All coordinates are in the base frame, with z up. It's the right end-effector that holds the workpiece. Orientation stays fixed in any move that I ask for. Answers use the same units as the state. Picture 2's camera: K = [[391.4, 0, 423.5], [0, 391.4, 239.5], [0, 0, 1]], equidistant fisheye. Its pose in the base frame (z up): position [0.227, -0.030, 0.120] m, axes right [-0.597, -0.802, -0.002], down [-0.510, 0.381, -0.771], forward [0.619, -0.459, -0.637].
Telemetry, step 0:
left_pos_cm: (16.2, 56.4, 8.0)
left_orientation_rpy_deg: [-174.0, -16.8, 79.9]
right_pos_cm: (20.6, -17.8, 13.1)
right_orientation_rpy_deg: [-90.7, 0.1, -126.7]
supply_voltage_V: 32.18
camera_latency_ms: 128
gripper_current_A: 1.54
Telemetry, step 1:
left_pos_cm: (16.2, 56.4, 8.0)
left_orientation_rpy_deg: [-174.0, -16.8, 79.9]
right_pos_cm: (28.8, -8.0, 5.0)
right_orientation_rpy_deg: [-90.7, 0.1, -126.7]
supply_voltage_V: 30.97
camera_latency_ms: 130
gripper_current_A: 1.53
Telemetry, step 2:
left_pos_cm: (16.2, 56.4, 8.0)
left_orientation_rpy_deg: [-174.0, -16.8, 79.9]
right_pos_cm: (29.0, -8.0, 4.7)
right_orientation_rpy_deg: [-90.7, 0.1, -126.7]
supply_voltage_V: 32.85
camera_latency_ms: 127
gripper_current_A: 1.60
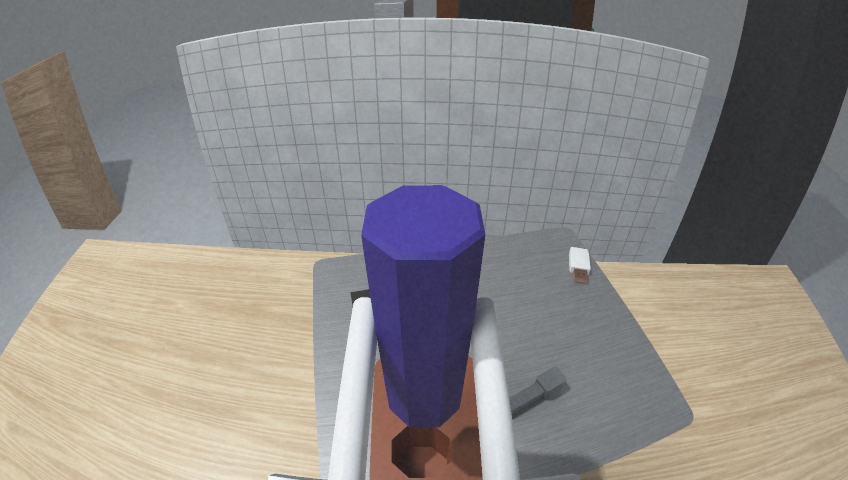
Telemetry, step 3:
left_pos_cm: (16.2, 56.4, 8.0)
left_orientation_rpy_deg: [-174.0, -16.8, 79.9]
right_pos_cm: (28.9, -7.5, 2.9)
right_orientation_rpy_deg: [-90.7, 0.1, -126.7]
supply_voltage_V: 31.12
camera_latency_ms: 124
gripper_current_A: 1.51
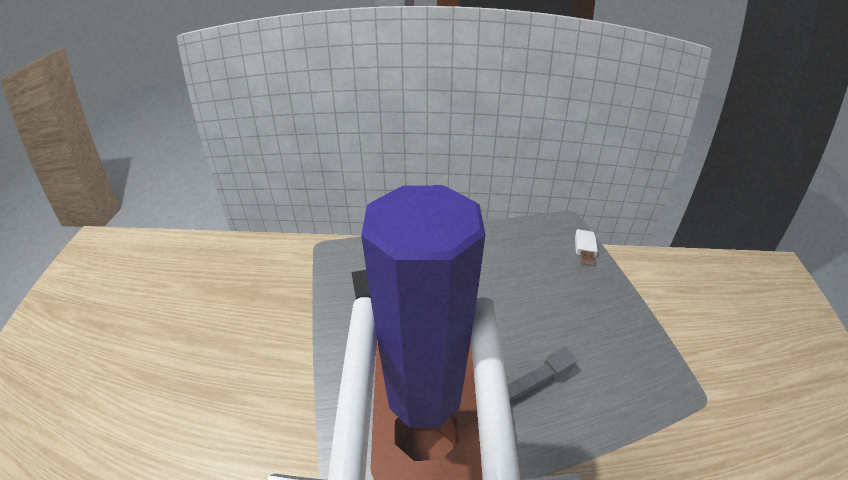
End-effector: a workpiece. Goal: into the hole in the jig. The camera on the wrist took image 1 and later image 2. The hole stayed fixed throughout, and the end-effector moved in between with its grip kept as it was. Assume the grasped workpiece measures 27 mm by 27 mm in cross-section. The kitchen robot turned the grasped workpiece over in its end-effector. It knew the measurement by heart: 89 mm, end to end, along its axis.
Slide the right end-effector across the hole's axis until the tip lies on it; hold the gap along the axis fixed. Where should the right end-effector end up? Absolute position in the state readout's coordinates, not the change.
(28.8, -7.6, 2.9)

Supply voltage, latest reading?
31.12 V
